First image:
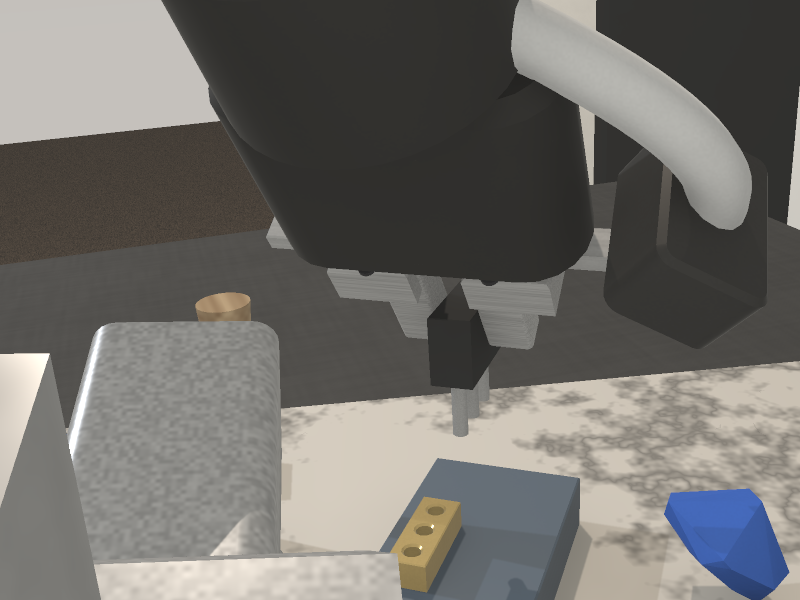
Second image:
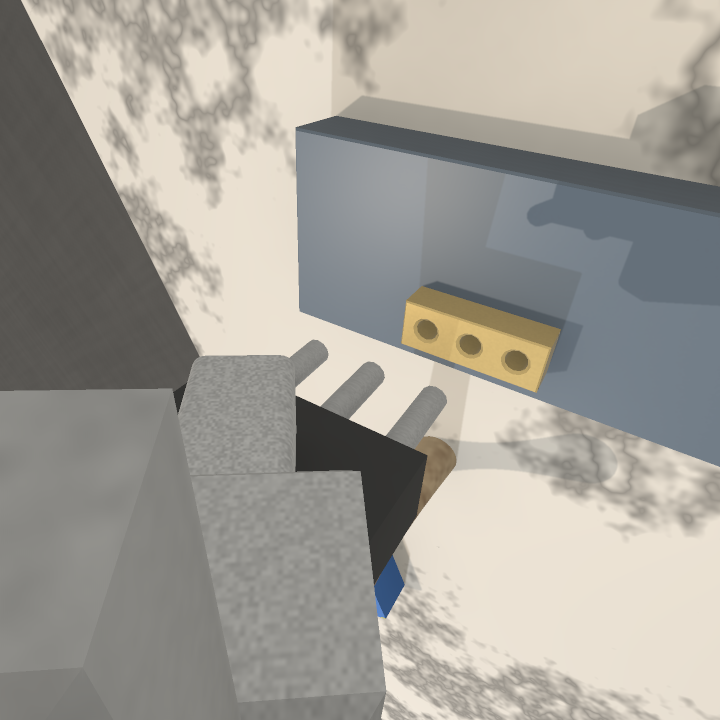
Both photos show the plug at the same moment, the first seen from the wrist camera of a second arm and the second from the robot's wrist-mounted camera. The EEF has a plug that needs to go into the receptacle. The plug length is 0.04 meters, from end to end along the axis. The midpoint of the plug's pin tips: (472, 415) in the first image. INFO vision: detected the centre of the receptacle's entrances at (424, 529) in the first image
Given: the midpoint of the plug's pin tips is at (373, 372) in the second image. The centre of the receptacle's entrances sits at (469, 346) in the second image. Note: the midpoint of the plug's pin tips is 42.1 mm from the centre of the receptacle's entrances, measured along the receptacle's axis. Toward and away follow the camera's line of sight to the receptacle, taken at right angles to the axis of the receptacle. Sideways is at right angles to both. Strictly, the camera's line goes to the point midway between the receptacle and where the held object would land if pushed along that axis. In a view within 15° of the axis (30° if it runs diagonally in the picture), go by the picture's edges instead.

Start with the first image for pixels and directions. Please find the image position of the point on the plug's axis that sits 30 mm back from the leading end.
(468, 327)

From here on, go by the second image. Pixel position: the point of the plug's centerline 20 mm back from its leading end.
(308, 440)

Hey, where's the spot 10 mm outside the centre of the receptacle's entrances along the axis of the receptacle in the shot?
(454, 366)

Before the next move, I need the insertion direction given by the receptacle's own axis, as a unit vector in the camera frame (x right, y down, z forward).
[0.51, -0.49, 0.71]

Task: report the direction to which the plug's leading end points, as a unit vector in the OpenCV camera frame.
[0.51, -0.50, 0.70]

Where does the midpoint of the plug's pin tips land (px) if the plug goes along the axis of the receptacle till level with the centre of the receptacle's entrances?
(459, 282)

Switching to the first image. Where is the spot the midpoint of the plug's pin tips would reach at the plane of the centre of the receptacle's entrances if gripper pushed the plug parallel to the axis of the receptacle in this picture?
(476, 527)

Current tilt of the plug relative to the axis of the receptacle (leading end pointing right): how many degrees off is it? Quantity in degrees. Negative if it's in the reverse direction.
0

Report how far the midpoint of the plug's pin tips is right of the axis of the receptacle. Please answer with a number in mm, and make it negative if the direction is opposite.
+17.1

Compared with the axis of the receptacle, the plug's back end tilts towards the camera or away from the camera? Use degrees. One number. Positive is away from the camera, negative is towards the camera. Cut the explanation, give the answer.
0

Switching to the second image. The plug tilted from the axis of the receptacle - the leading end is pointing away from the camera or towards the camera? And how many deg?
towards, 1°
